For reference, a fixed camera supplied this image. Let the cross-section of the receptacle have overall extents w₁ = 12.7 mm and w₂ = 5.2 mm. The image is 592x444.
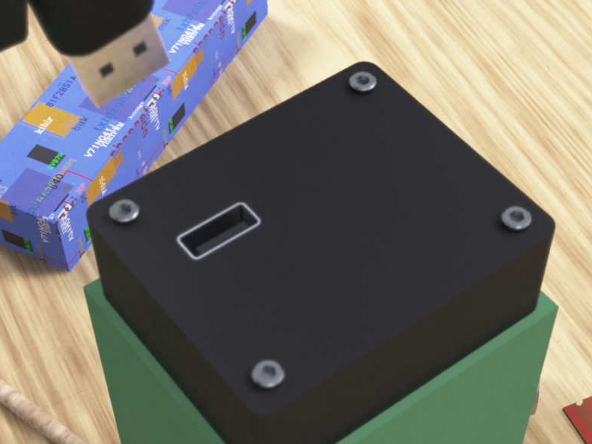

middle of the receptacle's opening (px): (219, 230)
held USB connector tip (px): (127, 77)
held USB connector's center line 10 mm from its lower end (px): (105, 28)
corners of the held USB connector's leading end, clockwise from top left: (83, 90), (155, 44), (171, 63), (98, 110)
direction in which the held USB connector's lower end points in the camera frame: [0.17, 0.49, 0.86]
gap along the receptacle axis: 37.4 mm
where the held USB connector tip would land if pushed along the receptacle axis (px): (155, 248)

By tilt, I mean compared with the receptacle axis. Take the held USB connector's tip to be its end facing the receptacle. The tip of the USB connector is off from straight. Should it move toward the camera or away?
toward

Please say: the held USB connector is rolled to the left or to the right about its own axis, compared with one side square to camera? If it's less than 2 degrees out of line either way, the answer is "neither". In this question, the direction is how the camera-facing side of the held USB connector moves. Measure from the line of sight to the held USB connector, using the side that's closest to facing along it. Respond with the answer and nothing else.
right

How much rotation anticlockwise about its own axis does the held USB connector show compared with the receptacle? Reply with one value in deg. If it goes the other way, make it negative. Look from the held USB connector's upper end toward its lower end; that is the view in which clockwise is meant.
-3

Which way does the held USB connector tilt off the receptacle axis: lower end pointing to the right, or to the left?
right

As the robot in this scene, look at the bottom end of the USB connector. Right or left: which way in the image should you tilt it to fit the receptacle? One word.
left

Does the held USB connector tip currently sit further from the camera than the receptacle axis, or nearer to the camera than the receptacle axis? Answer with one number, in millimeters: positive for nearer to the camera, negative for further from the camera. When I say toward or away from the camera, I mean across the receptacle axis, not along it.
2.1

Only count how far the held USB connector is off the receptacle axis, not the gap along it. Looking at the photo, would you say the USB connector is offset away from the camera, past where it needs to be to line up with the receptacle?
No
